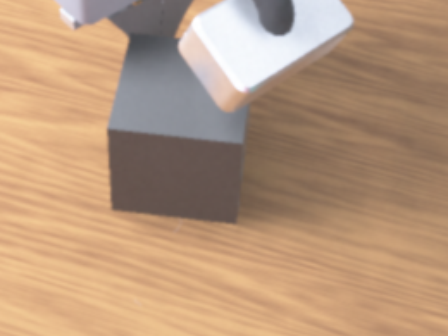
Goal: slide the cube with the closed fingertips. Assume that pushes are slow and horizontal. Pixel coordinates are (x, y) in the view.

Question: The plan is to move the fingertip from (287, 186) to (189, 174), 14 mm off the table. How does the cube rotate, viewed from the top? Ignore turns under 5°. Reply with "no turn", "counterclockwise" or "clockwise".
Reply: clockwise
